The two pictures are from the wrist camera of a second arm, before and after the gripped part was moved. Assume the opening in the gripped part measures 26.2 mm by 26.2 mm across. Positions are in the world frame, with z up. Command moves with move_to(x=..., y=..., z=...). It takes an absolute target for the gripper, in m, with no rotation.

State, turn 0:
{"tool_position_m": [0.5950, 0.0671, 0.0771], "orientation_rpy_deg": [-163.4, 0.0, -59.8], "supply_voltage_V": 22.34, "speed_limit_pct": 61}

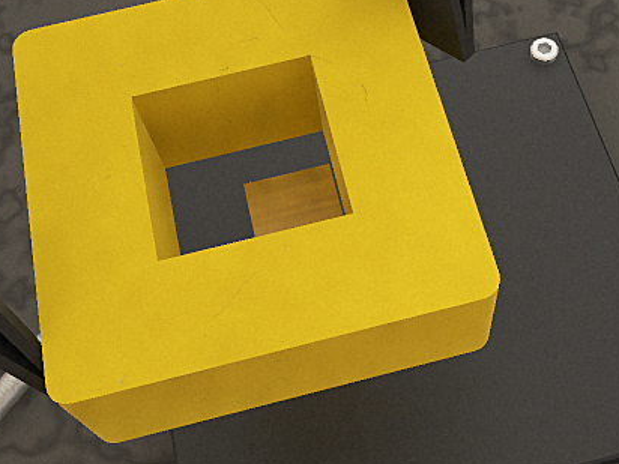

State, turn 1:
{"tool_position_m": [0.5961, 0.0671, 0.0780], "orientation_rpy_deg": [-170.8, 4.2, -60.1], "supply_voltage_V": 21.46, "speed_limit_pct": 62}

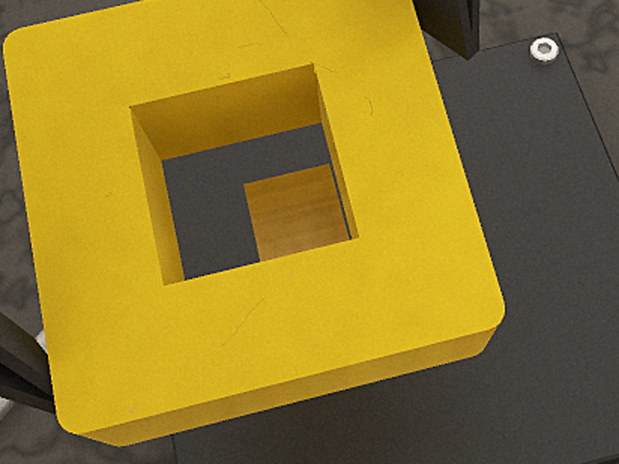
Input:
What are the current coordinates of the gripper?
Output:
[0.5961, 0.0671, 0.0780]
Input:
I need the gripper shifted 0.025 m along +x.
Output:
move_to(x=0.6211, y=0.0671, z=0.0780)
